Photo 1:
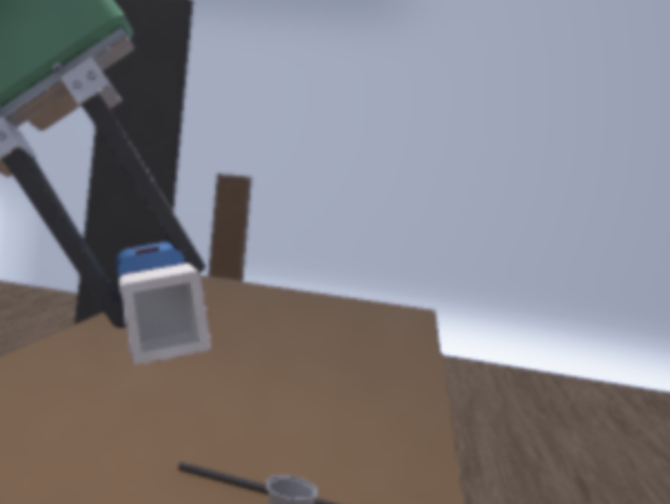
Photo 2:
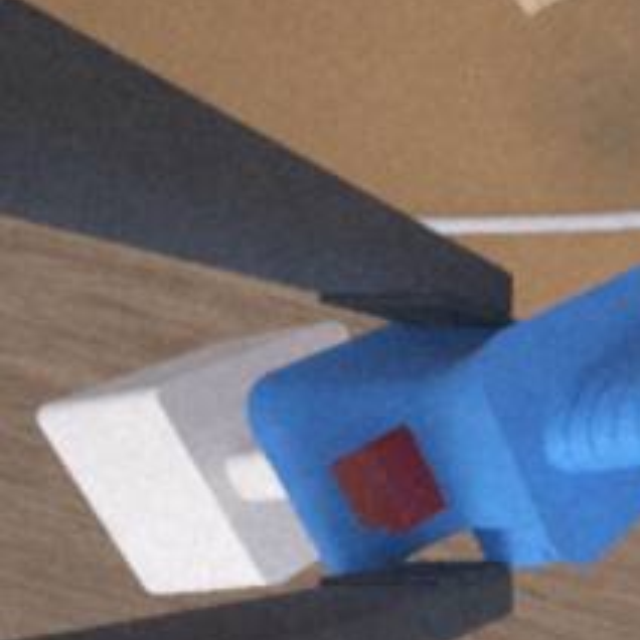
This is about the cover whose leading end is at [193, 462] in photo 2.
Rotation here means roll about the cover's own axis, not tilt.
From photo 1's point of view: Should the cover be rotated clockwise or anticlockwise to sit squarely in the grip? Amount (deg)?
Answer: anticlockwise, 26°
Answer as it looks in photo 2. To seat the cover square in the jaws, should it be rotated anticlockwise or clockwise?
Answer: clockwise
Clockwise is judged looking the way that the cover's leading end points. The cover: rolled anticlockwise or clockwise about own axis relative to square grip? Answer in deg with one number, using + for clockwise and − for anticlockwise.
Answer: -26
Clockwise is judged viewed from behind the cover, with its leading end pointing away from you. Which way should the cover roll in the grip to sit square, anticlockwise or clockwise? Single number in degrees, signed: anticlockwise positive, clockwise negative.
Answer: -26
